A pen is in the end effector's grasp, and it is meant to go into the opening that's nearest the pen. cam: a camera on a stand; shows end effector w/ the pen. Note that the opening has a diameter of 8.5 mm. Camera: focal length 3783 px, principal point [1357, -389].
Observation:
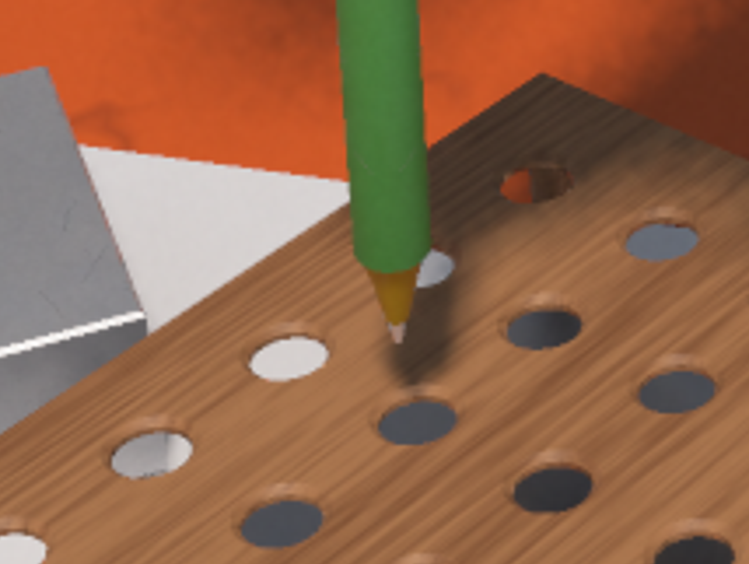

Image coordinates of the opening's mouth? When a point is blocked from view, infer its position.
[417, 414]
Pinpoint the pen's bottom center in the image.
[398, 340]
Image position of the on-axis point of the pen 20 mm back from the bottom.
[389, 201]
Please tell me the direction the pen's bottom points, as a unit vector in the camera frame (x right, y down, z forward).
[-0.09, 0.83, 0.55]
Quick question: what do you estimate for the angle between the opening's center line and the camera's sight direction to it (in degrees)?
52
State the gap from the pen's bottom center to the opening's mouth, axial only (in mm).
12.3
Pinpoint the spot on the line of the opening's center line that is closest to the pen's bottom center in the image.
[406, 324]
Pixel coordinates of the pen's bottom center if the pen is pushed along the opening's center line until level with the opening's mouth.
[408, 431]
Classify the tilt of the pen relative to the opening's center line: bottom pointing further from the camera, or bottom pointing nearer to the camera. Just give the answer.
Further
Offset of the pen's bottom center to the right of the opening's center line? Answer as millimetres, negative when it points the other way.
-1.1
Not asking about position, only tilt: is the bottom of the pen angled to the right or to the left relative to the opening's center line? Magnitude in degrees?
2° left
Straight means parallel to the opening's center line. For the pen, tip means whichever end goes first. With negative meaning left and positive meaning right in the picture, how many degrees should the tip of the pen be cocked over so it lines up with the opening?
2°
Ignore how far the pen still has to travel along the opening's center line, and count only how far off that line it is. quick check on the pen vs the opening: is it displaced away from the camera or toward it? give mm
toward the camera, 2.7 mm
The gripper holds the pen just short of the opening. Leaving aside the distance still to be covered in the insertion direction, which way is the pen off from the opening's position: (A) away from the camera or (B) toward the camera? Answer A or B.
B
